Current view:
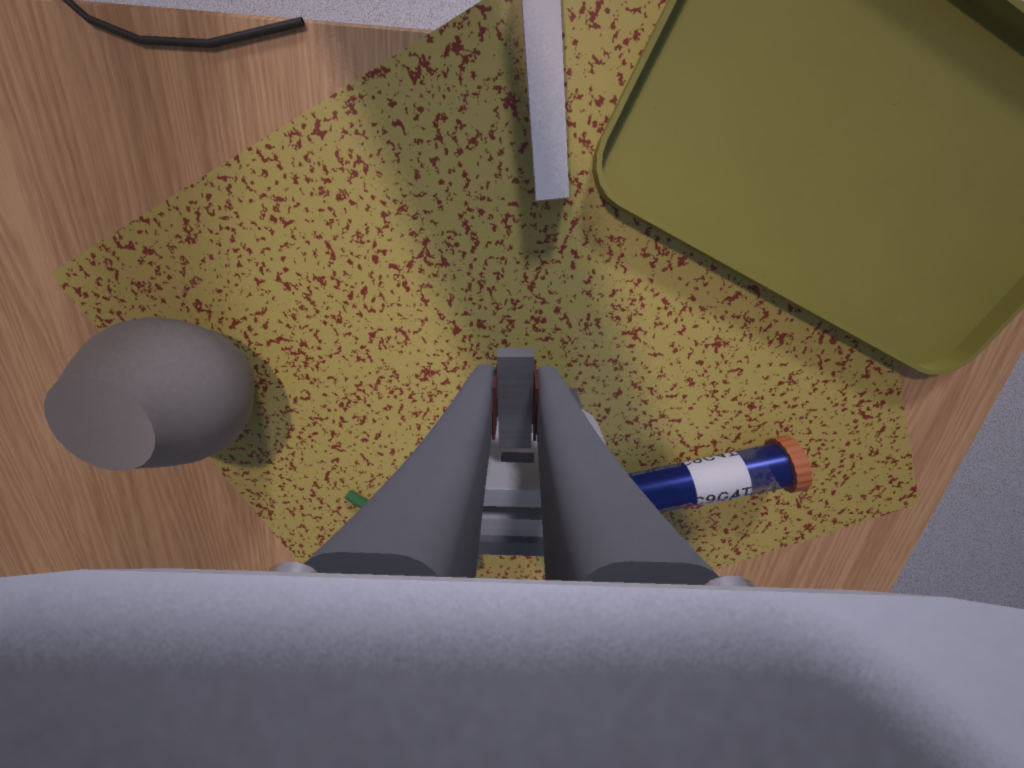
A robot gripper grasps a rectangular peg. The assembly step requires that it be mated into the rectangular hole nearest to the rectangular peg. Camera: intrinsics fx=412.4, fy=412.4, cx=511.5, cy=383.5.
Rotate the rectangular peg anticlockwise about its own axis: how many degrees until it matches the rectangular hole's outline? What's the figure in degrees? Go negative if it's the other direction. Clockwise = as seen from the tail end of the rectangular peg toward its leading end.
0.0

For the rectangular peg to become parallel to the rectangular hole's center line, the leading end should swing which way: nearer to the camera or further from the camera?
Nearer

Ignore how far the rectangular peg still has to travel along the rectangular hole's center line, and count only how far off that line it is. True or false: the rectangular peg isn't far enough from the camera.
True
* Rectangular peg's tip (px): (515, 442)
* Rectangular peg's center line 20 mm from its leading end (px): (515, 391)
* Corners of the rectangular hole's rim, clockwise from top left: (501, 451), (534, 452), (535, 463), (500, 462)
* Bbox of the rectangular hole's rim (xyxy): [500, 451, 535, 463]
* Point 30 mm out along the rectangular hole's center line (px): (520, 374)
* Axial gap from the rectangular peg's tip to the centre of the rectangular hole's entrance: 7 mm
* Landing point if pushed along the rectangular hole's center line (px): (514, 462)
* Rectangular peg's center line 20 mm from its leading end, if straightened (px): (516, 386)
